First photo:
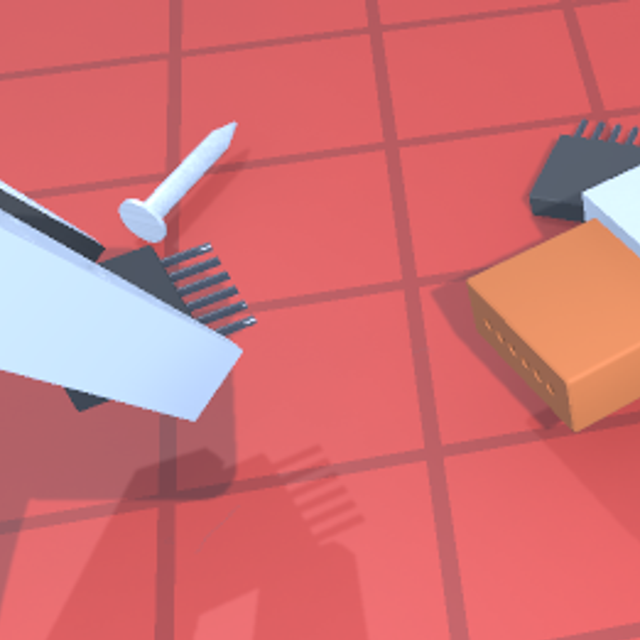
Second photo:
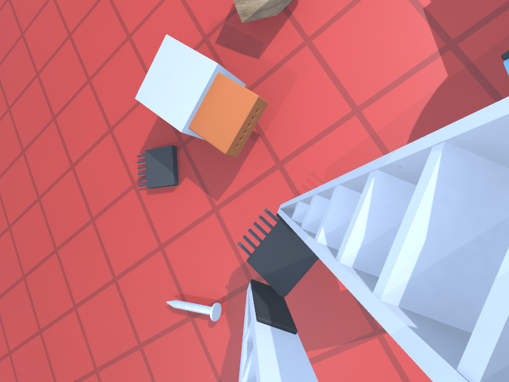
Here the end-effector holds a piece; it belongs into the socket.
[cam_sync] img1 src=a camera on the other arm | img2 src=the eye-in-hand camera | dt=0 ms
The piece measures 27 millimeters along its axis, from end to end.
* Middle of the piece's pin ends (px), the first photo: (232, 282)
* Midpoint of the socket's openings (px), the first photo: (519, 355)
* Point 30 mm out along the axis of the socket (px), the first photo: (342, 446)
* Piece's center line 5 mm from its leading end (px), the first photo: (200, 294)
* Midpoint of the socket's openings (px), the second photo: (247, 128)
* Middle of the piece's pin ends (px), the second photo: (251, 226)
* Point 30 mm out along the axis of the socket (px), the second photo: (301, 163)
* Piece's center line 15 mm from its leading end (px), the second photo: (278, 252)
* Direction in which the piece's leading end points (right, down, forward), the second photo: [-0.69, -0.62, 0.37]
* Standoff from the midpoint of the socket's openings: 29 mm
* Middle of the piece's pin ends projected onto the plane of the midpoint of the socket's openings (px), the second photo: (201, 186)
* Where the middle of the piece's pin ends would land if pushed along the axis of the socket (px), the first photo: (405, 204)
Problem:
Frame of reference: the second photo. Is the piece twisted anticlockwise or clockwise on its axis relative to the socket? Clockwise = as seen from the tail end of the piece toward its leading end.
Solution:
Clockwise
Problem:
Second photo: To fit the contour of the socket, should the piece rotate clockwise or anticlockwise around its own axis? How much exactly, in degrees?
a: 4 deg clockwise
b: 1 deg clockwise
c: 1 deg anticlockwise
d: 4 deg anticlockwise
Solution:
d
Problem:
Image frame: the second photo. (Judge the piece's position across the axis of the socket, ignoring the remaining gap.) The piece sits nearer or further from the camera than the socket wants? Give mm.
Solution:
Nearer, 3 mm.
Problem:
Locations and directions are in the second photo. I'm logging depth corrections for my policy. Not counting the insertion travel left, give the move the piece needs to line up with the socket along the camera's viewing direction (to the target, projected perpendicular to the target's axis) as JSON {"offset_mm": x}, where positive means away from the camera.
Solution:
{"offset_mm": 3}
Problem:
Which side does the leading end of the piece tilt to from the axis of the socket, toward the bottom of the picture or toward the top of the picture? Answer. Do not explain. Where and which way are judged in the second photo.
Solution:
Up
